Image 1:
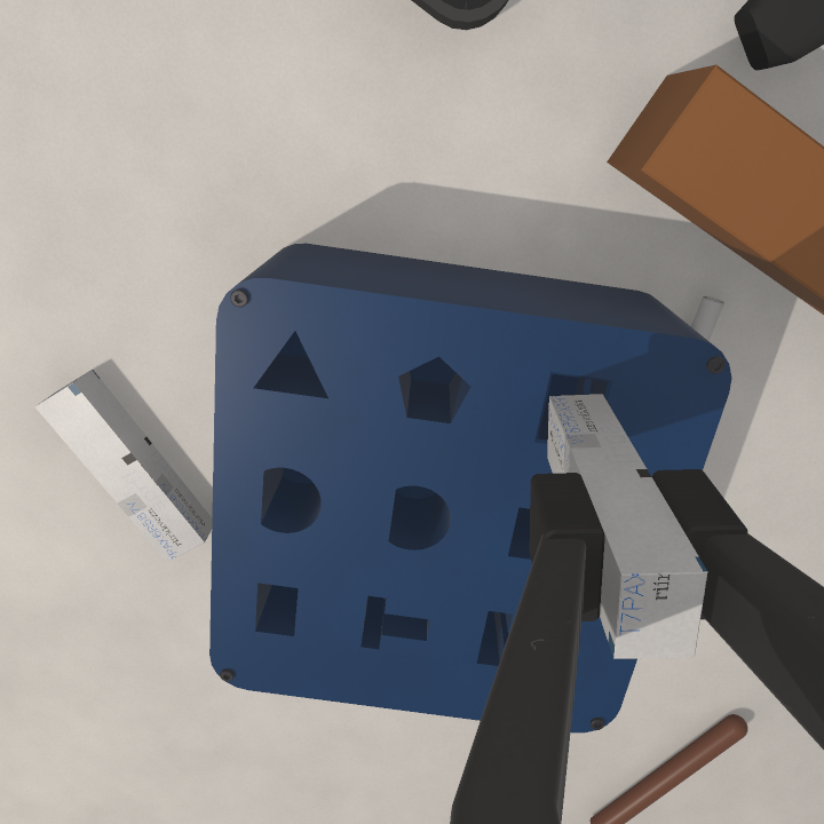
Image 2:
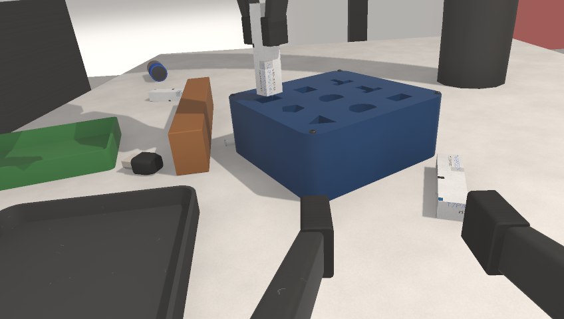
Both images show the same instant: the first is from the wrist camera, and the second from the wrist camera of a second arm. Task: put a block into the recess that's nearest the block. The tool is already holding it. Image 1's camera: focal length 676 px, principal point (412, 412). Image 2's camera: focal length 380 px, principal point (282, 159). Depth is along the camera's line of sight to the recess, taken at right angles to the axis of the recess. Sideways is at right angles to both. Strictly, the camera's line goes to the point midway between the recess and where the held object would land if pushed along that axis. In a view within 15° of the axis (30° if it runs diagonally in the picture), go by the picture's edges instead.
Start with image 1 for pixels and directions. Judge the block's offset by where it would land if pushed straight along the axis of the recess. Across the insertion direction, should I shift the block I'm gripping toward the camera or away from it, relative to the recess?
I should shift it toward the camera.
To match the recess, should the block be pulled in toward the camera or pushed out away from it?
Pulled in
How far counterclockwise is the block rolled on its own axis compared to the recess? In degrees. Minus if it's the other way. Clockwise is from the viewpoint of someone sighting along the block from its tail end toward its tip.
10.8
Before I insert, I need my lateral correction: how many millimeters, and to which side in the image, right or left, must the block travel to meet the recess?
1.1 mm, right
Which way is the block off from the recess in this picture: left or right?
left
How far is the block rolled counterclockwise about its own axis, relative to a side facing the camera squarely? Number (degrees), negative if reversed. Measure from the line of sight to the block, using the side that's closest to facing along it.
-23.4
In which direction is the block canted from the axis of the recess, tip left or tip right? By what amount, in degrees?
0.0 degrees
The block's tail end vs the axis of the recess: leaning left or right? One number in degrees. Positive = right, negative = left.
0.0
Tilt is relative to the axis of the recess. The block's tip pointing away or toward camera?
toward
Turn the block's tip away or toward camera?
away
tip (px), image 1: (574, 426)
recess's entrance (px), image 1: (572, 412)
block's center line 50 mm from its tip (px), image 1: (630, 552)
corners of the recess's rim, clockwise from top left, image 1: (553, 374), (609, 382), (591, 447), (538, 440)
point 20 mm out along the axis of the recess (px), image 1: (589, 448)
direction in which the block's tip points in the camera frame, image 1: [0.03, -0.41, 0.91]
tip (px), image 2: (269, 93)
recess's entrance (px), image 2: (268, 98)
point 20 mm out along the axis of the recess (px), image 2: (265, 73)
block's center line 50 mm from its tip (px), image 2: (264, 26)
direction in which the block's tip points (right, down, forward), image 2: [0.06, 0.91, 0.41]
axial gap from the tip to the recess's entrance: 4.1 mm
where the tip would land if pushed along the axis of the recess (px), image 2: (270, 98)
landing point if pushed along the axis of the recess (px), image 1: (571, 419)
